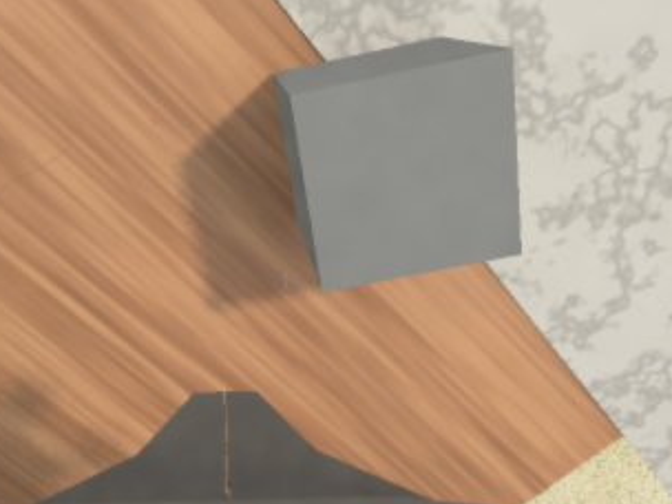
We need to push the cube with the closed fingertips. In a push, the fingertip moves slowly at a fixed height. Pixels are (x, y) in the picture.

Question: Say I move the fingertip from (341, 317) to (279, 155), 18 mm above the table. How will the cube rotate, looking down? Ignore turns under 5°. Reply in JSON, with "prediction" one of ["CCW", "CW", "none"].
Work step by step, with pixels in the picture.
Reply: In the picture, it goes mostly up.
The center of mass is at (385, 155). Projected to the push's height, it's at (379, 149).
The push's line passes left of the center of mass.
Pushing up, left of the center of mass, turns it clockwise.
Answer: {"prediction": "CW"}
